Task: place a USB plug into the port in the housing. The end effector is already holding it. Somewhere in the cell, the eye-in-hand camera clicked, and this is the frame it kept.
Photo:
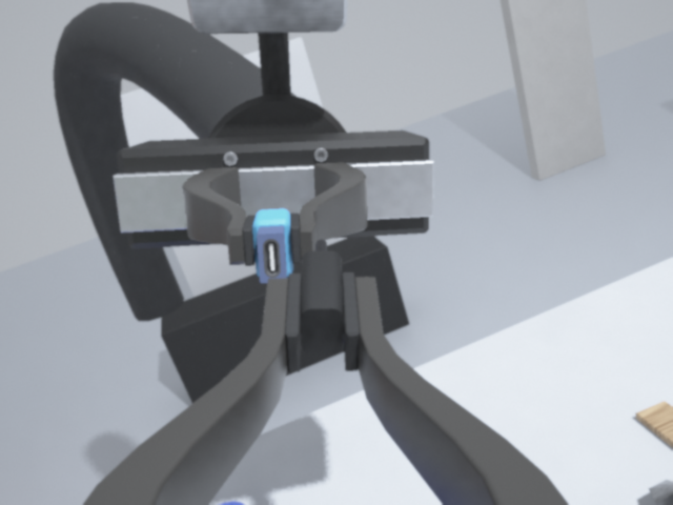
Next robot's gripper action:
Swing the USB plug's tail end 3° right and 20° toward the top of the picture, pivoting on its tip. Move the USB plug 0.0115 m left and 0.0038 m toward the bottom of the picture. Then slide it straight in.
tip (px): (321, 254)
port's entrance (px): (271, 258)
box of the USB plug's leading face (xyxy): [315, 239, 327, 269]
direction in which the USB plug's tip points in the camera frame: [-0.03, -0.57, 0.82]
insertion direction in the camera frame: [-0.08, -0.26, 0.96]
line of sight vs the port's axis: 16°
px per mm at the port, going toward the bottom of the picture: 4.0
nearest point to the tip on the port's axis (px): (270, 271)
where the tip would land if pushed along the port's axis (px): (319, 242)
